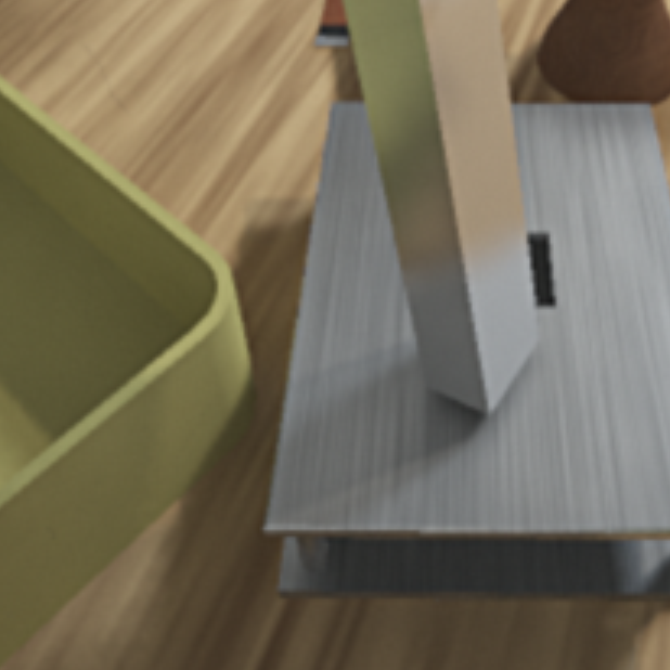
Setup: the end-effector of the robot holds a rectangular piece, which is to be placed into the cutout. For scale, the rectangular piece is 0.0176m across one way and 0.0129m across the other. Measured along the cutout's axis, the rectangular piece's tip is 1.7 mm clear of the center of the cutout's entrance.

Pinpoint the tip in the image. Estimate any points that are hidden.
[483, 364]
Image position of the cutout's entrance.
[518, 268]
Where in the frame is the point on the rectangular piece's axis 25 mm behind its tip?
[466, 260]
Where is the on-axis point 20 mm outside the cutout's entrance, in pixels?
[522, 197]
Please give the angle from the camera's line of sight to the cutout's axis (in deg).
38
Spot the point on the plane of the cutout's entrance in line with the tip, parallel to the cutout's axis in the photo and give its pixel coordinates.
[483, 370]
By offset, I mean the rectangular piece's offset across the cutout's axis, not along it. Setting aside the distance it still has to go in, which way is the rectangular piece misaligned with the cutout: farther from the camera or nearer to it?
Nearer
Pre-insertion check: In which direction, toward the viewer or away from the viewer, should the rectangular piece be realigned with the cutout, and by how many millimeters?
Away from the viewer, 22.8 mm
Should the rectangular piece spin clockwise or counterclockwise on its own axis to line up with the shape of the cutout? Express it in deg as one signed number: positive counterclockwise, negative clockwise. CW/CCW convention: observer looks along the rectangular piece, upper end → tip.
32
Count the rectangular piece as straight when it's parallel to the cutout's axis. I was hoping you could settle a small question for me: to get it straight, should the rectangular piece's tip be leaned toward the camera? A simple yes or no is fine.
No
